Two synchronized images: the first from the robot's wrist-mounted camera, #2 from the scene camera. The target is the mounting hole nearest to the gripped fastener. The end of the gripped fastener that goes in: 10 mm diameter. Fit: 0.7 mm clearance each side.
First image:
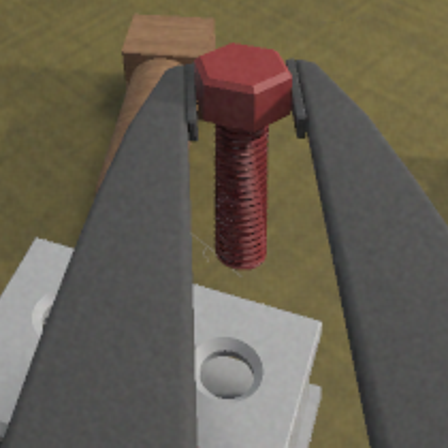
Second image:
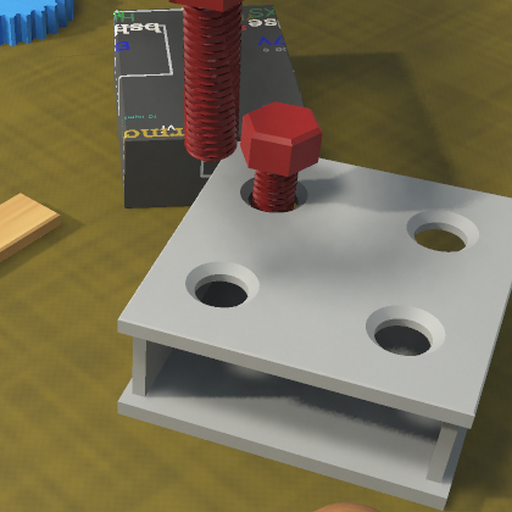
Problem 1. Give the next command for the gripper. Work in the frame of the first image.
Tilt the gripped fastener's rear end 3° to the left and 9° toward the viewer, pivoting on its bottom. Shift the gripped fastener 4.3 mm to the left and 1.4 mm toward the viewer. Then push it straight in.
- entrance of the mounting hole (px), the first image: (225, 368)
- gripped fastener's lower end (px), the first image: (240, 254)
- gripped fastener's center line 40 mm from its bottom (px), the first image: (242, 75)
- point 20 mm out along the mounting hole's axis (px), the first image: (221, 306)
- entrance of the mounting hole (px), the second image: (222, 284)
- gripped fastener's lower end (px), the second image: (211, 145)
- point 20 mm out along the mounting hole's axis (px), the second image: (229, 203)
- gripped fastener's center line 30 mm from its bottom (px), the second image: (212, 0)
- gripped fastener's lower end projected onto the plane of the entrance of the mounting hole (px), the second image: (201, 287)
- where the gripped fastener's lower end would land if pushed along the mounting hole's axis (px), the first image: (246, 362)
